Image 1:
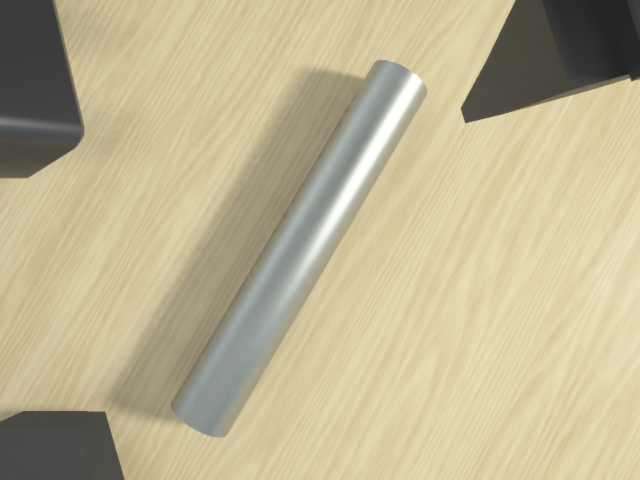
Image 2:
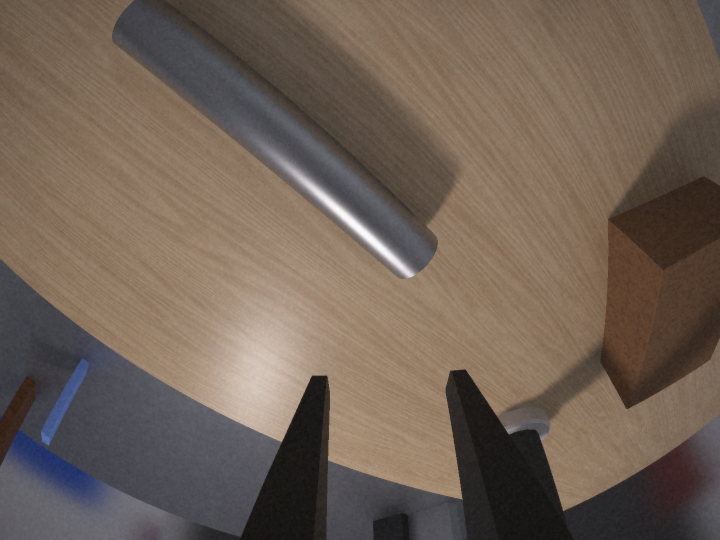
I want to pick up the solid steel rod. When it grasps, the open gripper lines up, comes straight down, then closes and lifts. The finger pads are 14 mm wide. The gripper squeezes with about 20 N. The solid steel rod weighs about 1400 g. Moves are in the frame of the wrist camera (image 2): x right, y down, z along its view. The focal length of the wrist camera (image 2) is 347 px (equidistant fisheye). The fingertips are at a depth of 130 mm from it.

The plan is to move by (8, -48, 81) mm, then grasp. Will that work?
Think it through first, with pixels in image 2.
Open fingertips: (353, 264) and (429, 262)
Their height above the table: 12 mm
Way in: clear.
The fingers overlap it by 21 mm from their tips.
They meet a corner or a slope.
That's too steep for friction to hold.
Answer: No.

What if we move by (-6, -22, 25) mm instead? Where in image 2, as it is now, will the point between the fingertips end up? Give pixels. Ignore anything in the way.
(371, 318)

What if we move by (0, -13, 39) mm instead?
(382, 331)

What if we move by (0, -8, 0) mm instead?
(389, 363)

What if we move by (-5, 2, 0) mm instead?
(375, 388)

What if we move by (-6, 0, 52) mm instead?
(370, 352)

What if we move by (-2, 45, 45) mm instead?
(376, 432)

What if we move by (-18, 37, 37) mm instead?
(347, 426)
